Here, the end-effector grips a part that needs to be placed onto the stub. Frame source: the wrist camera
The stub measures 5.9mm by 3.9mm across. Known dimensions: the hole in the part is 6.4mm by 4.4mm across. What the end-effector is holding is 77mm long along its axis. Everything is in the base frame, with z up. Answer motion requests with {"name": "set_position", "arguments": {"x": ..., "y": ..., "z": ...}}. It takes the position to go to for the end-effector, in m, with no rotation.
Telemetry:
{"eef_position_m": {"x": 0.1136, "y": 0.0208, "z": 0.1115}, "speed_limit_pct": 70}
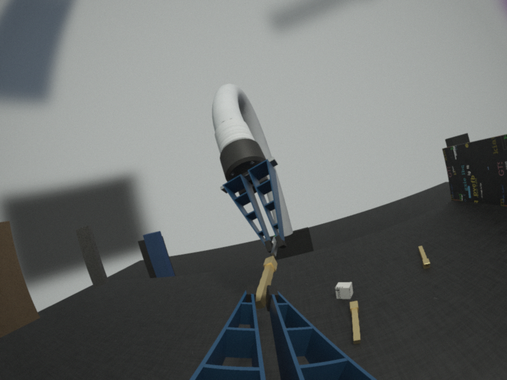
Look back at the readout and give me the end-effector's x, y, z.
{"x": 0.1136, "y": 0.0208, "z": 0.1115}
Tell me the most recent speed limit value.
70%
